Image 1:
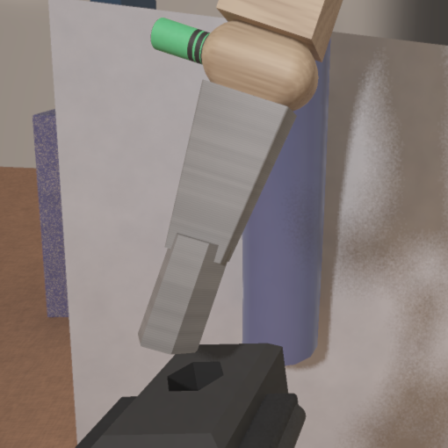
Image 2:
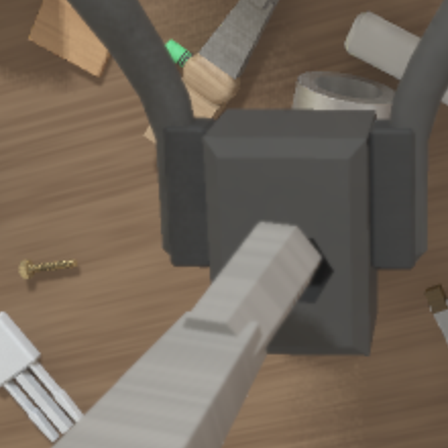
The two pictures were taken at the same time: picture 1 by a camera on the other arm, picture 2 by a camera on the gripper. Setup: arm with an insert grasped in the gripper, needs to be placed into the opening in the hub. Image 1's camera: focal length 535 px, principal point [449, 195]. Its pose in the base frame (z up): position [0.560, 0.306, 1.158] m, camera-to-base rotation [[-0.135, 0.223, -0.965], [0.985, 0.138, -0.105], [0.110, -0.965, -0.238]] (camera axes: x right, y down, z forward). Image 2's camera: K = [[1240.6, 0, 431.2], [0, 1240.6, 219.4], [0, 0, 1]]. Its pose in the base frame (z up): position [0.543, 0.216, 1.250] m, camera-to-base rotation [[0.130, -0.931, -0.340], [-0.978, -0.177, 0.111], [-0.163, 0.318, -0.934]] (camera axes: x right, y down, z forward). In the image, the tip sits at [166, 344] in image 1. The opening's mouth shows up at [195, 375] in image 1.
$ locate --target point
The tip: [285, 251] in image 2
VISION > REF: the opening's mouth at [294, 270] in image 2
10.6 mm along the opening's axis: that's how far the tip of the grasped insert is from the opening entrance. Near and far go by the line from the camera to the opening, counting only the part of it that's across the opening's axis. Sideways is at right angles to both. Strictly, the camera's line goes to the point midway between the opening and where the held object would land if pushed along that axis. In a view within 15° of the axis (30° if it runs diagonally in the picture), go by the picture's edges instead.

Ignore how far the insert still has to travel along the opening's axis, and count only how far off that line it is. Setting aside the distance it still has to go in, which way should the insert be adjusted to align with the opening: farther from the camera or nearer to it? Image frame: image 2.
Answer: Farther
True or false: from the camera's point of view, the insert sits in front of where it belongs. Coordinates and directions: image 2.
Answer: True
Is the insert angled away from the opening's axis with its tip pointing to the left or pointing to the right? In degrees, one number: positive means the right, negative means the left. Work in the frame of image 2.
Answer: +9.4
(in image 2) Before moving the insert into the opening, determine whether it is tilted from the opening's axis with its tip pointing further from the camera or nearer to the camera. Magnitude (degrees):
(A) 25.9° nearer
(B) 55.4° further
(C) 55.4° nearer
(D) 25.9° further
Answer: A
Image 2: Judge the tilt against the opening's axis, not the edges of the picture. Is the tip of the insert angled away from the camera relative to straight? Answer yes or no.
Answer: no
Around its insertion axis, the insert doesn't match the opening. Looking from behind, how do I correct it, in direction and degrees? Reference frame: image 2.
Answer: Clockwise by 3.4°
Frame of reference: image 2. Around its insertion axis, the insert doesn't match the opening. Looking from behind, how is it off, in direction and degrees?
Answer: Counter-clockwise by 3.4°
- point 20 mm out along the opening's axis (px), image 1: [178, 279]
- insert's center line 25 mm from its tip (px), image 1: [213, 208]
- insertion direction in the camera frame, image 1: [0.03, 0.96, 0.27]
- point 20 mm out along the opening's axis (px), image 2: [273, 325]
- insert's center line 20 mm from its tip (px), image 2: [212, 353]
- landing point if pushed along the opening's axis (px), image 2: [296, 226]
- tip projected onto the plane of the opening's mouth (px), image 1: [176, 397]
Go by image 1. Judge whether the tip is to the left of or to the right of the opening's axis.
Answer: left
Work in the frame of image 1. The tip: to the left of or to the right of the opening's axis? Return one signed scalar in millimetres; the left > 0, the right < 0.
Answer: +4
